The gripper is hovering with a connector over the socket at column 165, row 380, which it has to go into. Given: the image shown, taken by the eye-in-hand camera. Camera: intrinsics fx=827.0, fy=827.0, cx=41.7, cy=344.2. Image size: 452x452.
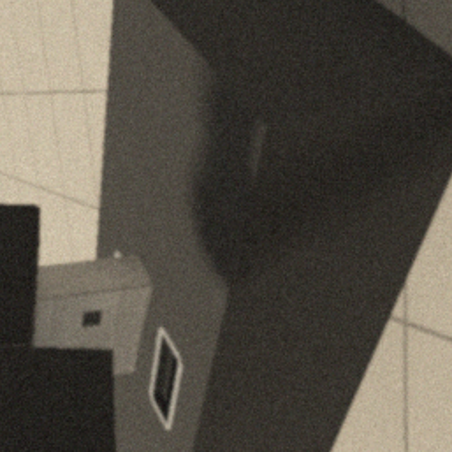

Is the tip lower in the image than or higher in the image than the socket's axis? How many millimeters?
higher, 7.8 mm
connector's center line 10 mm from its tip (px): (38, 328)
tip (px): (137, 314)
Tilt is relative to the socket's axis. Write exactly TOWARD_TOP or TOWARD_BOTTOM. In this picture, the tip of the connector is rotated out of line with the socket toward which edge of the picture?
TOWARD_BOTTOM
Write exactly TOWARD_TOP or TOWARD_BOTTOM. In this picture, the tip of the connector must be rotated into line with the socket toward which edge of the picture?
TOWARD_TOP
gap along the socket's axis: 10.2 mm
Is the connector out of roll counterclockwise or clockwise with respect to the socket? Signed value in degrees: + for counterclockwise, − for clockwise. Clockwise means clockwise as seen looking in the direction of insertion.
0.0
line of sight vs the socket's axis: 70.1°
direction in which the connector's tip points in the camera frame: [0.96, -0.13, 0.23]
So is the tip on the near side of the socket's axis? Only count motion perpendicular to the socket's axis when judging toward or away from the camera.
yes
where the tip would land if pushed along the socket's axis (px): (230, 293)
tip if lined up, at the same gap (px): (91, 398)
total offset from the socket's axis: 26.0 mm
